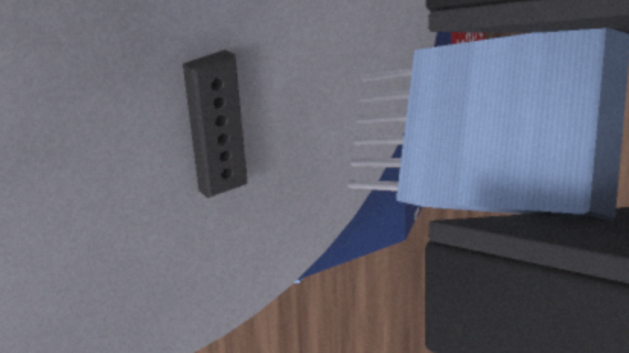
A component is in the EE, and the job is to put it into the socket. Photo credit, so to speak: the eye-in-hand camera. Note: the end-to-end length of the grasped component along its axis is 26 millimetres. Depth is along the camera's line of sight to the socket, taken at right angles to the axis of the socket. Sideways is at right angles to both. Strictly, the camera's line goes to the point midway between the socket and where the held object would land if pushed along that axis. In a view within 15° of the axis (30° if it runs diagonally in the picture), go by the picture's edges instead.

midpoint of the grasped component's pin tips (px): [357, 129]

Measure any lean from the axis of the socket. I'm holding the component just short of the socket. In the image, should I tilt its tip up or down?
Up

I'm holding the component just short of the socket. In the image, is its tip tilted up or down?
Down
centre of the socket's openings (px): [222, 130]
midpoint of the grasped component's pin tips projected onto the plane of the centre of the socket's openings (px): [311, 105]

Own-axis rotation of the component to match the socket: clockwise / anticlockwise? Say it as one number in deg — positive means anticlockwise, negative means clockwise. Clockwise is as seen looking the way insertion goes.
32

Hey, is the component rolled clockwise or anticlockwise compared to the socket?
clockwise
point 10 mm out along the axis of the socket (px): [273, 164]

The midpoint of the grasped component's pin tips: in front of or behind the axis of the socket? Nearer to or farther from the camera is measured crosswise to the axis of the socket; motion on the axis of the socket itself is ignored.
behind

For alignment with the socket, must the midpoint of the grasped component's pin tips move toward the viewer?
yes
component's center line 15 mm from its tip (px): [481, 125]

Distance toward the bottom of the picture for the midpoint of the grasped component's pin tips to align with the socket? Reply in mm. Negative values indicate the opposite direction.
8.1

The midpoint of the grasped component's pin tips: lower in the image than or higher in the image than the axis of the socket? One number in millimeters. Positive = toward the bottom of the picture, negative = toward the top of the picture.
-8.1
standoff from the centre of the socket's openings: 8.1 mm
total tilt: 24 degrees
